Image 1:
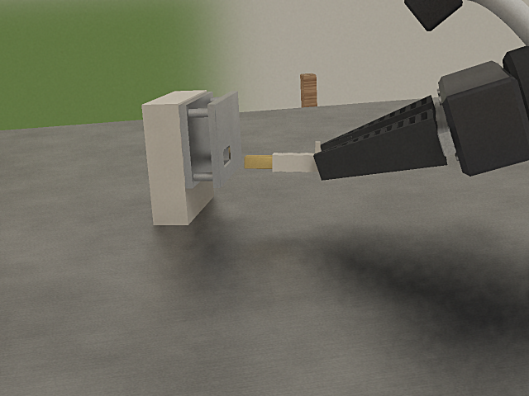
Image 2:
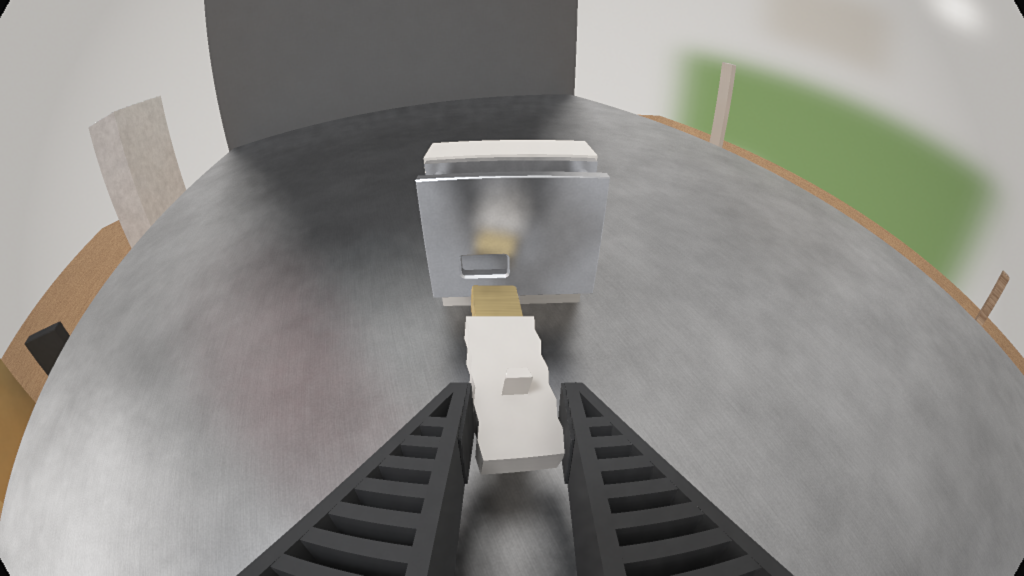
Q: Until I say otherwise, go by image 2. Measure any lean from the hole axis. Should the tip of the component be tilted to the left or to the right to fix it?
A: The tip should be tilted to the right.

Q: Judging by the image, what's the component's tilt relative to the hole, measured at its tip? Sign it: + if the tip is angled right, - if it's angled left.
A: -6.2°

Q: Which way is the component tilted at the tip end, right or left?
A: Left

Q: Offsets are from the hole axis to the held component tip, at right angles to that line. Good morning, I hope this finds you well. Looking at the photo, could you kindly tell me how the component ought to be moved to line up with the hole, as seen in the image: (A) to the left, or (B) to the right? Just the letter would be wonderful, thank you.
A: A

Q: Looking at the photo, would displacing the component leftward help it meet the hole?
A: Yes

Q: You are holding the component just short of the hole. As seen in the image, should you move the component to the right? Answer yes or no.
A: No

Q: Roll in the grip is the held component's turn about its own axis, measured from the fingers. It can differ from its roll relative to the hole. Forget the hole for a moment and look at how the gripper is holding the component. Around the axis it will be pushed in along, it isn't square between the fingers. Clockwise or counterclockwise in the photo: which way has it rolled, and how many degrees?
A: clockwise, 8.6 degrees

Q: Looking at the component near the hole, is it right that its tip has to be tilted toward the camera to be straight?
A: No

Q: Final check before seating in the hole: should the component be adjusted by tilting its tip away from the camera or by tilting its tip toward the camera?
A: It should be adjusted by tilting its tip 2.3° away from the camera.

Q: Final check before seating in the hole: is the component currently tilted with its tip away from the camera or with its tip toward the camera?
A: It is tilted with its tip 2.3° toward the camera.

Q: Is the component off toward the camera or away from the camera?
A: away from the camera

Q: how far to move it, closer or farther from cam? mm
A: closer, 4.0 mm

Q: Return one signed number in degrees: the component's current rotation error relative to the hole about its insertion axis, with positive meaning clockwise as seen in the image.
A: 8.0

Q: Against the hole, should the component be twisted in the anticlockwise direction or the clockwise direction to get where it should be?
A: anticlockwise

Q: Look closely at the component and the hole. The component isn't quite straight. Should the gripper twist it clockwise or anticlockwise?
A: anticlockwise
